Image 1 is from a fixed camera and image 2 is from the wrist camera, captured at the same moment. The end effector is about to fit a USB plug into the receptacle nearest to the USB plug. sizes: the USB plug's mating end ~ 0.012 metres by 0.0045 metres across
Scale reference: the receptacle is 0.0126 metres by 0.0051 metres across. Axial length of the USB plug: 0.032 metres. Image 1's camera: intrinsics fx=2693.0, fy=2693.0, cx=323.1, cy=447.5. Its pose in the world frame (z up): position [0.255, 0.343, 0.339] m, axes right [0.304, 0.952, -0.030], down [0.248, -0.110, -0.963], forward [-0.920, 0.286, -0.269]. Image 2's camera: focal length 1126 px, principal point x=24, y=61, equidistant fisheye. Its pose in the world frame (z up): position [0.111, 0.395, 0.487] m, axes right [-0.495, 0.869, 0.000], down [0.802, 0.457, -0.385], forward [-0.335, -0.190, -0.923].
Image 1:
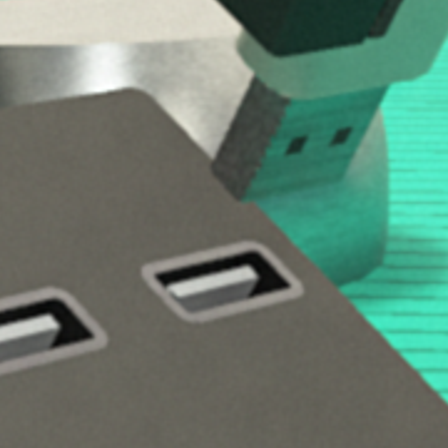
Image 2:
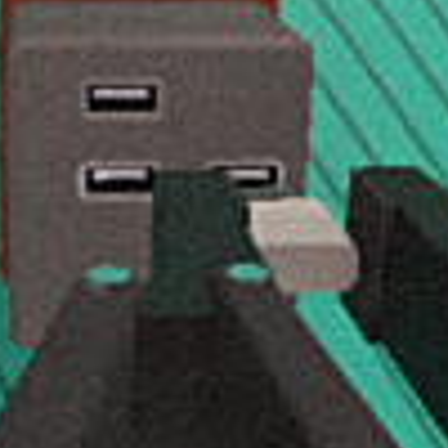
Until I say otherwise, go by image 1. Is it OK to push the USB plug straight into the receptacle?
Yes. It's lined up and straight, so slide it straight in.
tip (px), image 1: x=274, y=177
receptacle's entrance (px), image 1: x=223, y=281
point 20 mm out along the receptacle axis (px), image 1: x=315, y=94
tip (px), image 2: x=255, y=198
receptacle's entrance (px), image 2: x=243, y=179
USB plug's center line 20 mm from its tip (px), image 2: x=280, y=239
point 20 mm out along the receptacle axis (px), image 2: x=266, y=215
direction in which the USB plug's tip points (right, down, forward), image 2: [0.00, -0.20, 0.98]
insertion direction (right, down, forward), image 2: [0.00, -0.20, 0.98]
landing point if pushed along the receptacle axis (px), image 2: x=243, y=179
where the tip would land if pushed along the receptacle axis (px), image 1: x=223, y=281
